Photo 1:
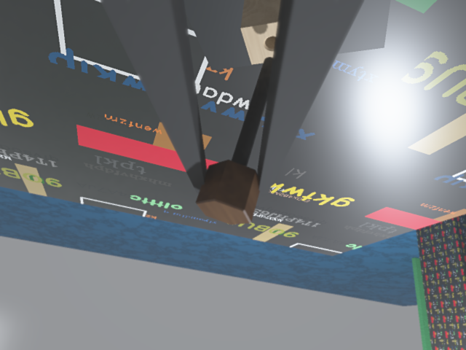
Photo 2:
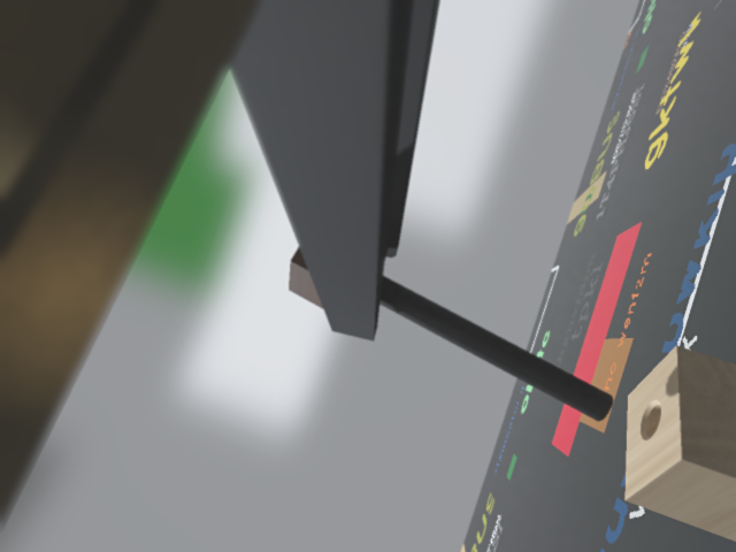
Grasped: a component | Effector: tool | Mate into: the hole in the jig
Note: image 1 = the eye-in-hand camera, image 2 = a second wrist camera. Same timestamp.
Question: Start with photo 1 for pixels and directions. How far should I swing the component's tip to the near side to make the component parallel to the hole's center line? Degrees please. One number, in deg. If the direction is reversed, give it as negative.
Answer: 1
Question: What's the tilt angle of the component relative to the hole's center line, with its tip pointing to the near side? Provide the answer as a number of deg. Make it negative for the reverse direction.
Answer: -1
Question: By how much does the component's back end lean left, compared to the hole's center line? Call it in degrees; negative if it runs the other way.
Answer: 10
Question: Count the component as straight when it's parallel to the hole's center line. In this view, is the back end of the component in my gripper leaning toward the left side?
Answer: Yes
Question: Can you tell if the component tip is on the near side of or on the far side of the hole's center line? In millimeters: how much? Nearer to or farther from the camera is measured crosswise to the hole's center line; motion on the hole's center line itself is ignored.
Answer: 3.0 mm to the far side
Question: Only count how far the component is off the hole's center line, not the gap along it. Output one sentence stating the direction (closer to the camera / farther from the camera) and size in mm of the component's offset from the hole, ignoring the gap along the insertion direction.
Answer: The component is 3.0 mm farther from the camera.
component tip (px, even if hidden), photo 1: (271, 61)
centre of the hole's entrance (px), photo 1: (272, 43)
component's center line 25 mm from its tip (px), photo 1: (257, 103)
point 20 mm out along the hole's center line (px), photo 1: (270, 77)
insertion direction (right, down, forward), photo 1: [0.10, -0.90, 0.43]
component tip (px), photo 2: (606, 409)
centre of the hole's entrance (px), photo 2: (650, 420)
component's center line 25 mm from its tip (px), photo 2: (502, 354)
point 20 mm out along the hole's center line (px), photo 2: (557, 387)
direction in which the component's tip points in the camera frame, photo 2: [0.87, 0.46, -0.19]
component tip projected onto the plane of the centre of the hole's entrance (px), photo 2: (643, 422)
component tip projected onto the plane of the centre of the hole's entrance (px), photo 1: (271, 48)
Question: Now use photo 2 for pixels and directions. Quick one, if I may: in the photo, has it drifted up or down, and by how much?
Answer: Down, 0.9 mm
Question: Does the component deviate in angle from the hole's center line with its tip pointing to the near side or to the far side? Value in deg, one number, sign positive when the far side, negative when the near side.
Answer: -3
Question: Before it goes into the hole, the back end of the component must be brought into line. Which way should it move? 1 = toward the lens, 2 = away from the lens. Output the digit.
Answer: 1
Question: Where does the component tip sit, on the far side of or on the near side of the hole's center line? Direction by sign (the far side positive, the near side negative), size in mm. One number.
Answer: 2.9
